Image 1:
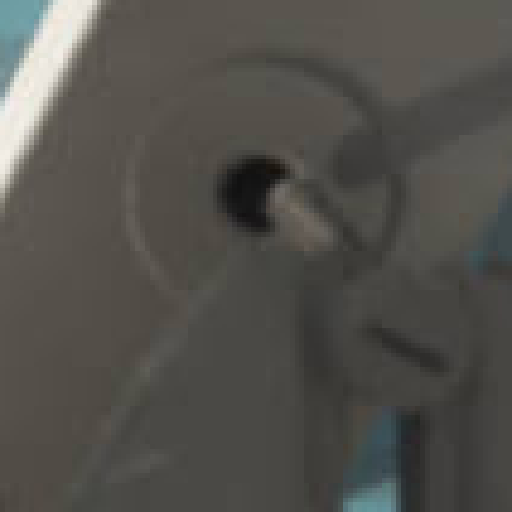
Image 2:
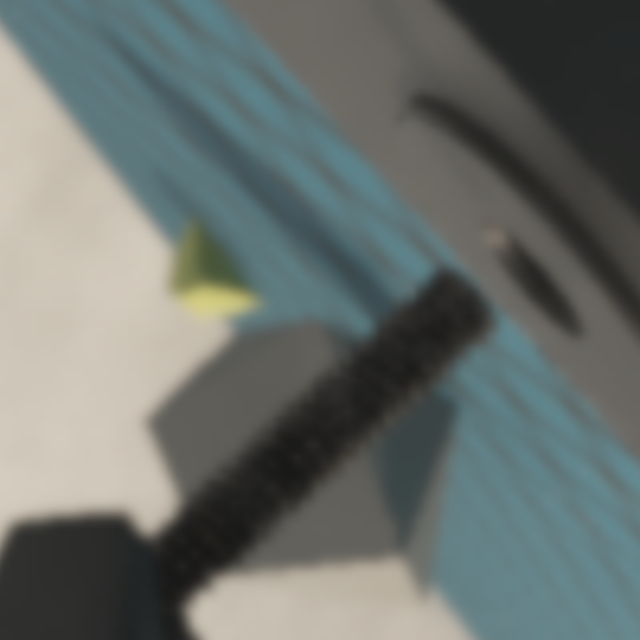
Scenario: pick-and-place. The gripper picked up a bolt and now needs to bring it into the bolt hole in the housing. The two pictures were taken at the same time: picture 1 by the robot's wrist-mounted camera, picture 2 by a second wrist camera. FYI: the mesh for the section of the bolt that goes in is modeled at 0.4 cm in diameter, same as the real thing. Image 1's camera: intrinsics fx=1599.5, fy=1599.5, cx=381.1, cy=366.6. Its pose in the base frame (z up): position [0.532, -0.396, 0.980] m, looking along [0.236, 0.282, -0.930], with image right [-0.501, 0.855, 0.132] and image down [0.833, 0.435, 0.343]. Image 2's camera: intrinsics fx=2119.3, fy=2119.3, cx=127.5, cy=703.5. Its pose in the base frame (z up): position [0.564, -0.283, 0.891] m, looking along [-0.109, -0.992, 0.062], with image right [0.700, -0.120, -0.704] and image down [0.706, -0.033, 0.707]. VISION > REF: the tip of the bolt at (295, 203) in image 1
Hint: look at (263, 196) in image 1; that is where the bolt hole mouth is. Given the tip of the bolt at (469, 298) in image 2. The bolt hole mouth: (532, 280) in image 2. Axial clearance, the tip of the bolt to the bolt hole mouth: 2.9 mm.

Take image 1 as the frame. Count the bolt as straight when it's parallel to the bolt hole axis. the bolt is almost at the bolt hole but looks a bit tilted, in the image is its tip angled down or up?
its tip is angled up.

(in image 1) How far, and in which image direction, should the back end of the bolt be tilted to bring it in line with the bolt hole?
5° to the left

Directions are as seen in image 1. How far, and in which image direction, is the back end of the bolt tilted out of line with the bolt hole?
5° to the right

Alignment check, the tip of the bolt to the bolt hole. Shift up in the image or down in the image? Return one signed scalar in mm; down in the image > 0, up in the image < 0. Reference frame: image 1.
0.0

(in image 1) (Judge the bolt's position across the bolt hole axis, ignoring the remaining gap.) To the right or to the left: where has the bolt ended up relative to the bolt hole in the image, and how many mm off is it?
To the right, 2.0 mm

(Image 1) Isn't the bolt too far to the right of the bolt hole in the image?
Yes
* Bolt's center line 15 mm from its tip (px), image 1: (347, 272)
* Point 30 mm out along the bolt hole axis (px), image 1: (320, 300)
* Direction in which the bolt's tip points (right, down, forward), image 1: [-0.26, -0.37, 0.90]
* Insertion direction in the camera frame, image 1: [-0.17, -0.28, 0.95]
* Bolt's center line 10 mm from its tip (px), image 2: (299, 452)
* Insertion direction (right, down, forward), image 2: [0.75, -0.65, -0.07]
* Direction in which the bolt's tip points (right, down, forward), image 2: [0.74, -0.67, 0.06]
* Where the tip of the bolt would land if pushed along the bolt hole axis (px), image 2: (520, 254)
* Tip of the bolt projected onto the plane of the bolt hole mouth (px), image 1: (291, 195)

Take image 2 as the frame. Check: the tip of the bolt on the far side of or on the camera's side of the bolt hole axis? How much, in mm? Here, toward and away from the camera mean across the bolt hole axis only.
1.5 mm to the camera's side

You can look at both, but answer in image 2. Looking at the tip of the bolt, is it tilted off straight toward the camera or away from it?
Away

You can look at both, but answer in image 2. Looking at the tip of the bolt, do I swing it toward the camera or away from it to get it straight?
Toward
